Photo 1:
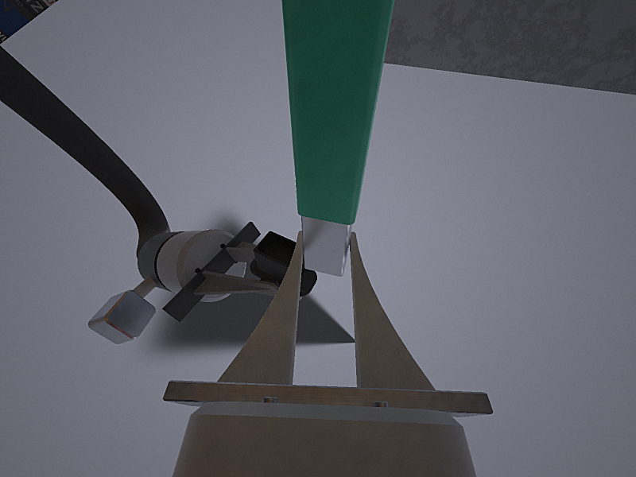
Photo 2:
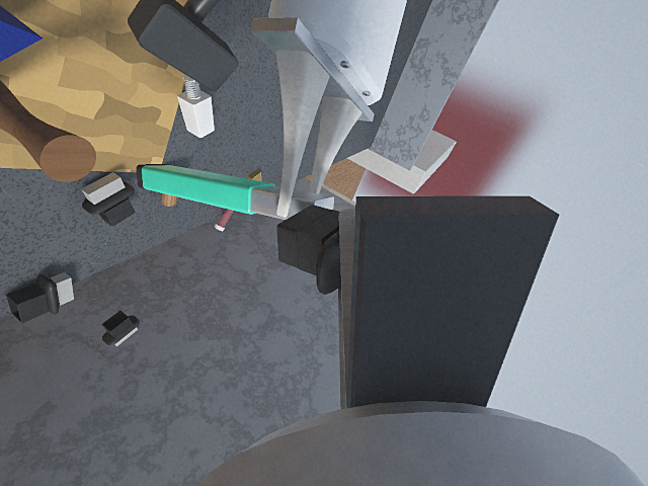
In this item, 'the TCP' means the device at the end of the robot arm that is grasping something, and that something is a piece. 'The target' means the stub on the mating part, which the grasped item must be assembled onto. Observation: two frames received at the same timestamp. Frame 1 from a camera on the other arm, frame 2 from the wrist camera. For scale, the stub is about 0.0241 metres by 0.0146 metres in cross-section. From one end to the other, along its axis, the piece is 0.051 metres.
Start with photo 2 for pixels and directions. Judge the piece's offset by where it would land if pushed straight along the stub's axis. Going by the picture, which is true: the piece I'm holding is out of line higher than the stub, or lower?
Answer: lower

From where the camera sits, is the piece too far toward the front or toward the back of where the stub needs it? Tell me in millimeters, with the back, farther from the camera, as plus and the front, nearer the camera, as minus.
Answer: -30 mm

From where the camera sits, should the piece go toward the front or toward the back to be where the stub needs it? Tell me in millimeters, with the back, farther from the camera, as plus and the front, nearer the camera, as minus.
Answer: +30 mm

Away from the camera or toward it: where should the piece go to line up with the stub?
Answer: Away from it

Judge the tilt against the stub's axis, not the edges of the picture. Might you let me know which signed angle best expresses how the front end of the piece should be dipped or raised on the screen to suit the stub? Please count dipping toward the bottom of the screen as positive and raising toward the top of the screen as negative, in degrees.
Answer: +3°

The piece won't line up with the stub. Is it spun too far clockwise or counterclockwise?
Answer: It's spun 12° too far counterclockwise.
